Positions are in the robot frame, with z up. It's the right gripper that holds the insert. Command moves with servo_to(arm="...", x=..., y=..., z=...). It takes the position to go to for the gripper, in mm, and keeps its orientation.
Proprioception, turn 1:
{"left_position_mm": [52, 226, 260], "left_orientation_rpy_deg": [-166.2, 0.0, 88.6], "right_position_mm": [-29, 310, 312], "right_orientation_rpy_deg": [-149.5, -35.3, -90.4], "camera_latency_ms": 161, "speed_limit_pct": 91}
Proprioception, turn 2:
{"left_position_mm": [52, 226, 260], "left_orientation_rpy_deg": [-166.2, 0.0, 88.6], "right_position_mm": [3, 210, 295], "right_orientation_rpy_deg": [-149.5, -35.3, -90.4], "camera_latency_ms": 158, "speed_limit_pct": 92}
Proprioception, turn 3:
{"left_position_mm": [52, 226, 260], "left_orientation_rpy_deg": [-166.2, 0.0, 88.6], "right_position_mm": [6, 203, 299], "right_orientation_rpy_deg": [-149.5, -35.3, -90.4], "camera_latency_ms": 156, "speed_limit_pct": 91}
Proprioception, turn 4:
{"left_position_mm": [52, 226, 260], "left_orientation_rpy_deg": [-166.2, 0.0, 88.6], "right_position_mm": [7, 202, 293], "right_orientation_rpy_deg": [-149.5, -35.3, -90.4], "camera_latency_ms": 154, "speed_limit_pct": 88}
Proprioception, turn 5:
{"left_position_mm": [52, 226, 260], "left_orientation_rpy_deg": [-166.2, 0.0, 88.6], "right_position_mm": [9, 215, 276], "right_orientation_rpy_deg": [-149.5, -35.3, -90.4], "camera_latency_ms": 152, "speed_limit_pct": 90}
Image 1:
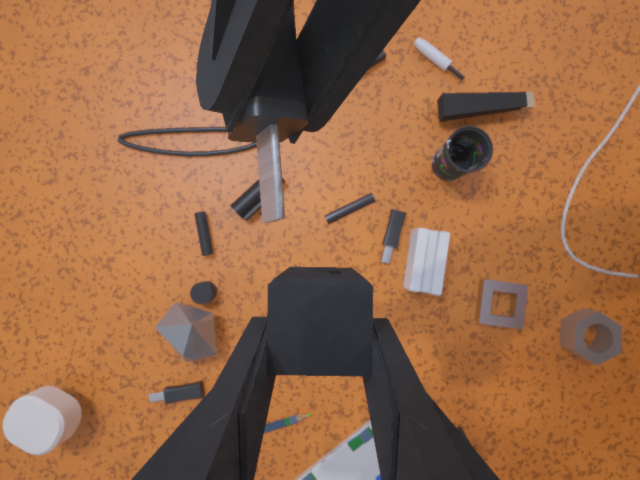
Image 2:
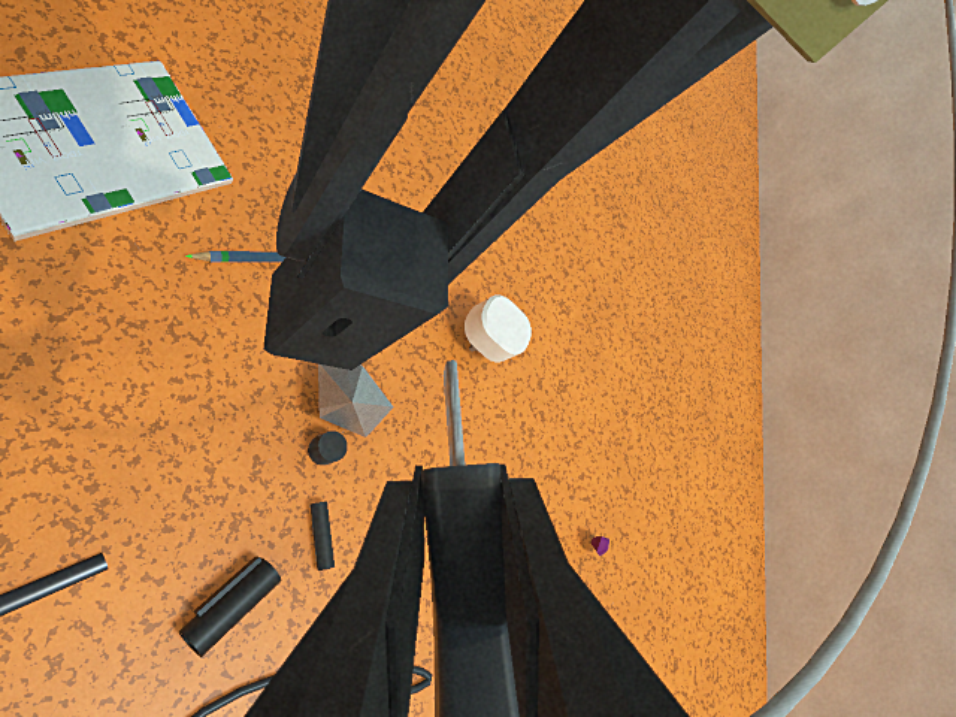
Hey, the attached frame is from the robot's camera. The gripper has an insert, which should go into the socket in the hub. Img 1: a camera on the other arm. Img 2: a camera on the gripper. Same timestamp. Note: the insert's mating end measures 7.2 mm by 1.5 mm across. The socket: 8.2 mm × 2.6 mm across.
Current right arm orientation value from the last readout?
[-149.5, -35.3, -90.4]
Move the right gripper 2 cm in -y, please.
servo_to(arm="right", x=9, y=195, z=276)
